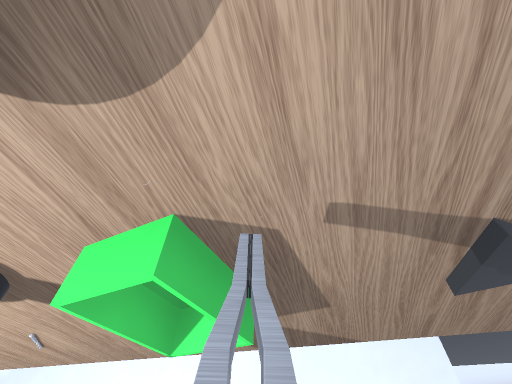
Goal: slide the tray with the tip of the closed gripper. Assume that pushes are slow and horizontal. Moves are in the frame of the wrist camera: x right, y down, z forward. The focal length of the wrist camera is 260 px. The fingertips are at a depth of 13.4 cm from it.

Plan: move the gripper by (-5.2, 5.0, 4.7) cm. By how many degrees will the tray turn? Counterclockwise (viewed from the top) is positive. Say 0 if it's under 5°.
0

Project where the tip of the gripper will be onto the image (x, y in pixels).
(176, 302)
